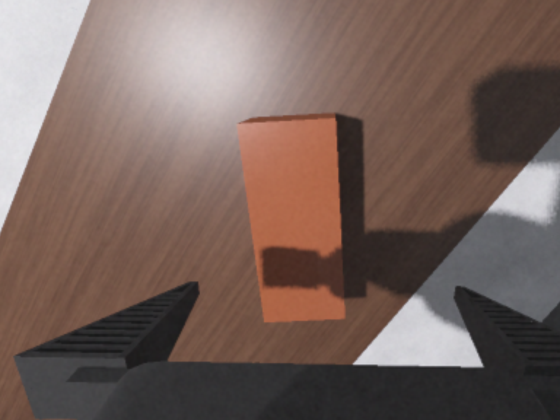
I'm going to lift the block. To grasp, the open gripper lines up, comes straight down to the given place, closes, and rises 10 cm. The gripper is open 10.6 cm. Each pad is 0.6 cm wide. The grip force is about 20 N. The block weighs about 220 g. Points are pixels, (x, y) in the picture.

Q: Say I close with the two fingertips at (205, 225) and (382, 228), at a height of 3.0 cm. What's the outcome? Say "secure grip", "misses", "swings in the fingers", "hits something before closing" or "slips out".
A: secure grip
